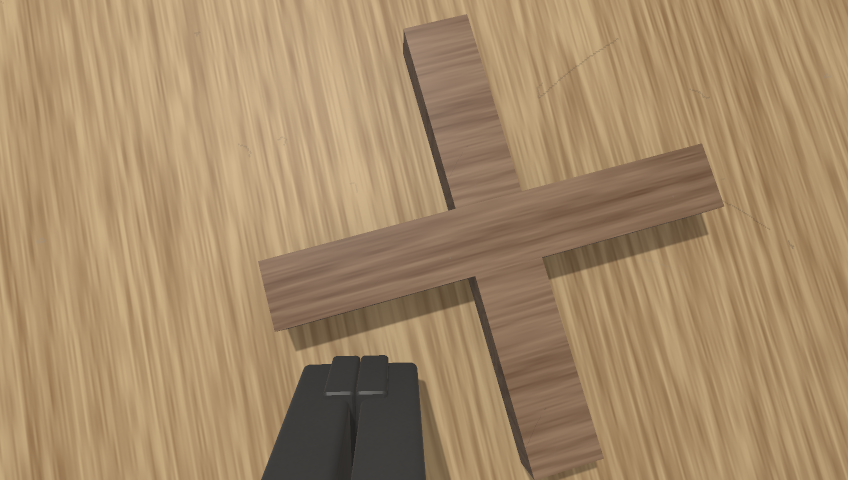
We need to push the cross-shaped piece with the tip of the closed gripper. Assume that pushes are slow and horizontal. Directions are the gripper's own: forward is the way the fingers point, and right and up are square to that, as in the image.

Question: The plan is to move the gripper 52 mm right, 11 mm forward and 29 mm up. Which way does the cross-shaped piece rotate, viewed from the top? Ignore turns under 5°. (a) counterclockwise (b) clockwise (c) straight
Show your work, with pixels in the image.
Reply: The push goes from (361, 397) to (552, 276).
In the image, it goes mostly right.
The center of mass is at (493, 236).
The push's line passes below the center of mass.
Pushing right, below the center of mass, turns it counterclockwise.
Answer: a
